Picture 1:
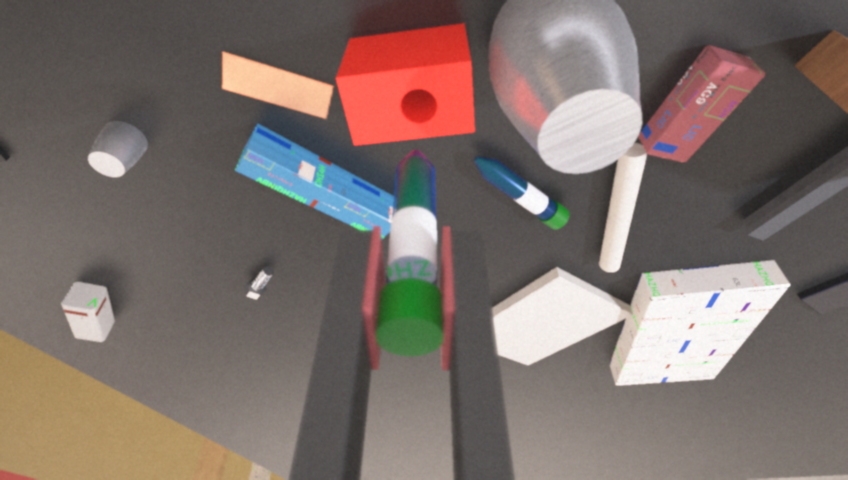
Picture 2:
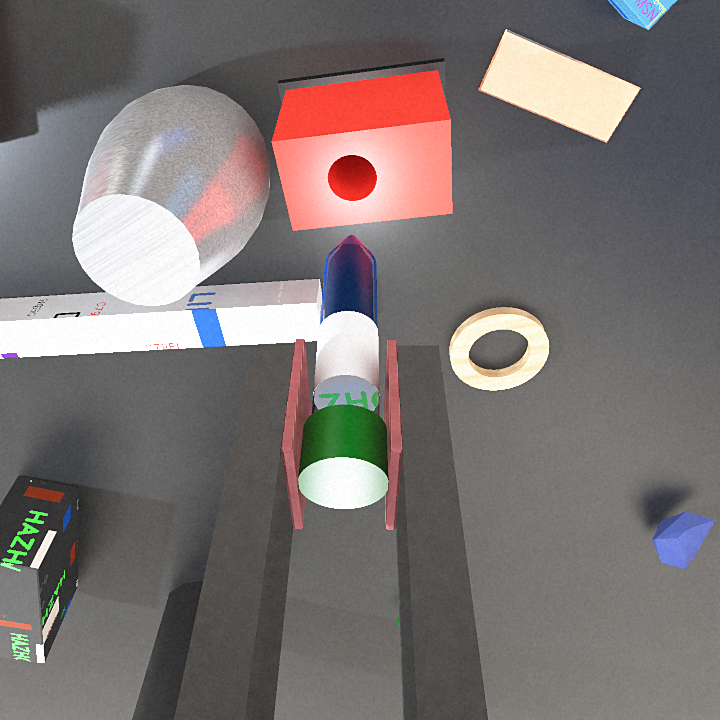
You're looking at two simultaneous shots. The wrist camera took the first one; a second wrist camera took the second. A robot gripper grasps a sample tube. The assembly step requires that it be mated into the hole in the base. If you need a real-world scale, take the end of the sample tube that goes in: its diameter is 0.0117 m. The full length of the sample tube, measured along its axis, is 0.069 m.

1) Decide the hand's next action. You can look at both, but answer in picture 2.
It's lined up and straight, so guide it straight in.
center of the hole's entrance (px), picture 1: (418, 106)
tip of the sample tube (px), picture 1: (416, 153)
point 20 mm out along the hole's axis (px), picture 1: (417, 134)
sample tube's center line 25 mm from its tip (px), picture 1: (414, 203)
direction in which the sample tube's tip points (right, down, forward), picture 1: [0.01, -0.70, 0.72]
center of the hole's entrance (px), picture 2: (352, 178)
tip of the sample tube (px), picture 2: (351, 240)
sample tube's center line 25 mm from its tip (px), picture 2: (349, 306)
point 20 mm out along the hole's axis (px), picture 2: (350, 215)
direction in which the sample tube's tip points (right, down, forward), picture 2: [0.01, -0.70, 0.72]
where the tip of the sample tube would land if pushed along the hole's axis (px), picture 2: (353, 178)
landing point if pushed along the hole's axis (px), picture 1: (417, 106)
